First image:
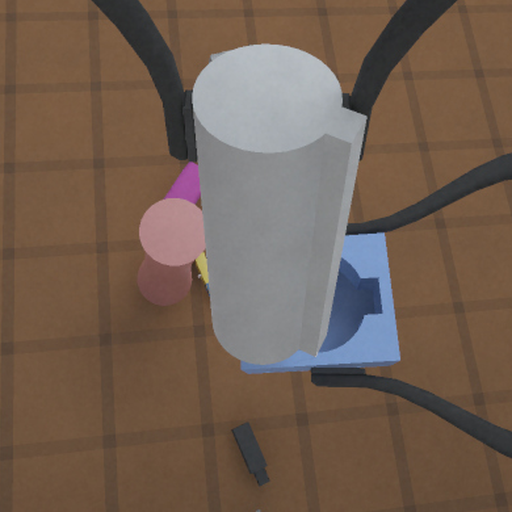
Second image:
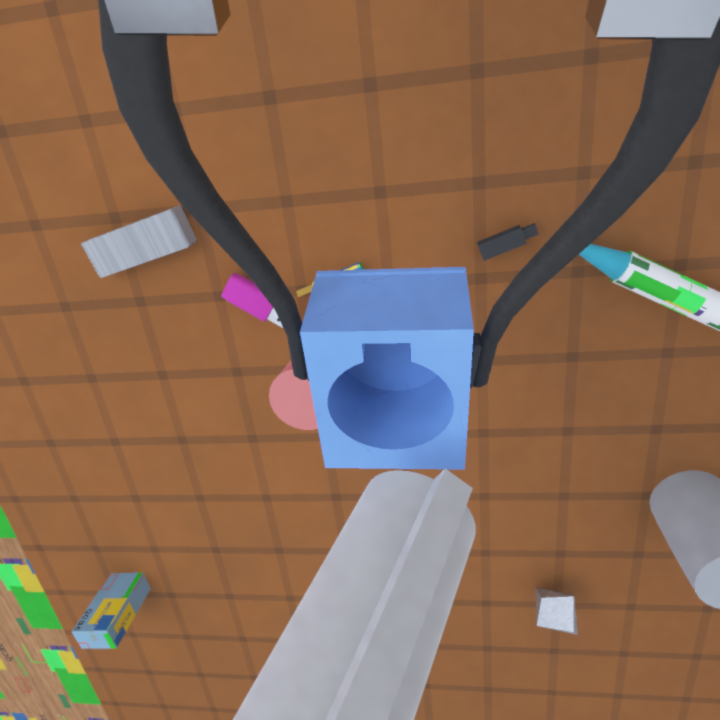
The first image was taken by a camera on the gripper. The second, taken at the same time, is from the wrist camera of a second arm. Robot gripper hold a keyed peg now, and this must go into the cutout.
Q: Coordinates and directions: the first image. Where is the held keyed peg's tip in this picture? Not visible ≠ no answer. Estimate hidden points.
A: (261, 317)
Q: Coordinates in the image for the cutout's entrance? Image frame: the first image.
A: (314, 299)
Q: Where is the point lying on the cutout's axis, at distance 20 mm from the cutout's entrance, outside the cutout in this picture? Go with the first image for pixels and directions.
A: (315, 290)
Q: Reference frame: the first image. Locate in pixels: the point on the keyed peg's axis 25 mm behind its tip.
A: (262, 275)
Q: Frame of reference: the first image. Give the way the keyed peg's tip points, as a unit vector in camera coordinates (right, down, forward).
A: [0.02, 0.64, 0.77]
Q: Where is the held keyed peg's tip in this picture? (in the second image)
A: (418, 514)
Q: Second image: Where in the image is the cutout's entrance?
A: (390, 407)
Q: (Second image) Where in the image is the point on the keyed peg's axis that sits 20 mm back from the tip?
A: (389, 579)
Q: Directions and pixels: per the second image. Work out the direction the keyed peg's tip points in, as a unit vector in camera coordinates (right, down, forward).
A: [0.41, -0.53, 0.74]
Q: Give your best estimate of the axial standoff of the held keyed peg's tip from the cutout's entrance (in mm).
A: 22.0
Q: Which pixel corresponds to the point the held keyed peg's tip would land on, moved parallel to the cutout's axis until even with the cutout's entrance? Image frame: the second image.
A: (418, 449)
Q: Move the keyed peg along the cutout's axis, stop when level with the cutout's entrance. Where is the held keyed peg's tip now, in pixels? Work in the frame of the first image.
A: (265, 325)
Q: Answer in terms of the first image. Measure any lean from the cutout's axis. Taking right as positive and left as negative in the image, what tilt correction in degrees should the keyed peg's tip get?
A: 4°
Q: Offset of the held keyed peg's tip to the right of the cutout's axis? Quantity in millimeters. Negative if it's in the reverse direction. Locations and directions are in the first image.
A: -16.4
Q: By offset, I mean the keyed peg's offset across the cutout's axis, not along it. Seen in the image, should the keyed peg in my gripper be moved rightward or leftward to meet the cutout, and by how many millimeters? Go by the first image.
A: Rightward, 16.4 mm
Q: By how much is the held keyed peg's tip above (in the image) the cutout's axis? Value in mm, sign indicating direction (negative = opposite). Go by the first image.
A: -8.1
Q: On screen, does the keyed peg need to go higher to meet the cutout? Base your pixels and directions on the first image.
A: Yes
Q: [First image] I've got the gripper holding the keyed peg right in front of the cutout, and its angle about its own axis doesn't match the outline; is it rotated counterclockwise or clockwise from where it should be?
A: It's rotated 30° clockwise from where it should be.
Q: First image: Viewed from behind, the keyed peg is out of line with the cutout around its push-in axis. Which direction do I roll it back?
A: Counterclockwise
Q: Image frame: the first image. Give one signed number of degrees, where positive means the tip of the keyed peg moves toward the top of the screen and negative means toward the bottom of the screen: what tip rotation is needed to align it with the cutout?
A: 20
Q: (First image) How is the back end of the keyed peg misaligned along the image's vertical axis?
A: Tilted up
